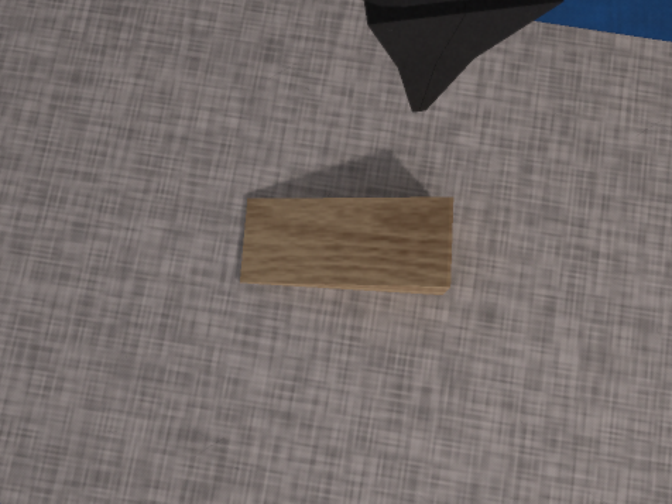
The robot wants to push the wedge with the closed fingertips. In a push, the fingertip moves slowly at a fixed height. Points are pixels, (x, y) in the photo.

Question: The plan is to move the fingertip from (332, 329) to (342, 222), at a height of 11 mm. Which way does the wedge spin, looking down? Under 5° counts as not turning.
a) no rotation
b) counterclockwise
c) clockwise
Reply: c
